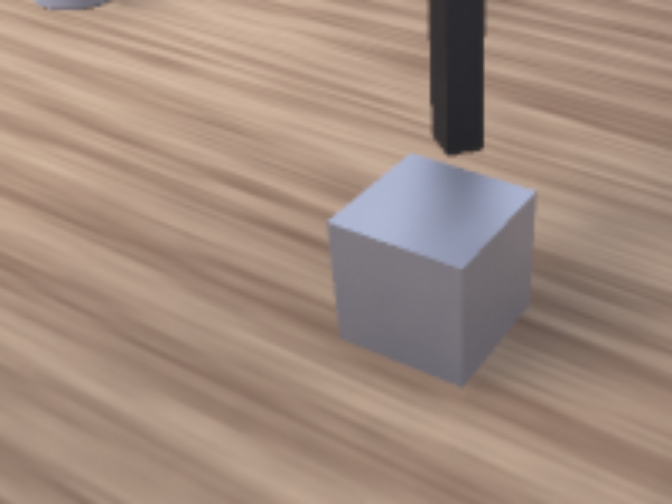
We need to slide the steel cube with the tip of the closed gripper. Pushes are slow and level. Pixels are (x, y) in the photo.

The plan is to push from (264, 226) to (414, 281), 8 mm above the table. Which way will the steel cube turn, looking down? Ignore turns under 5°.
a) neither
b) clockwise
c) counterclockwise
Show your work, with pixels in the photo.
In the photo, it goes mostly right.
The center of mass is at (436, 266). Projected to the push's height, it's at (436, 290).
The push's line passes through the center of mass.
Pushing right, through the center of mass, slides it with almost no turn.
Answer: a
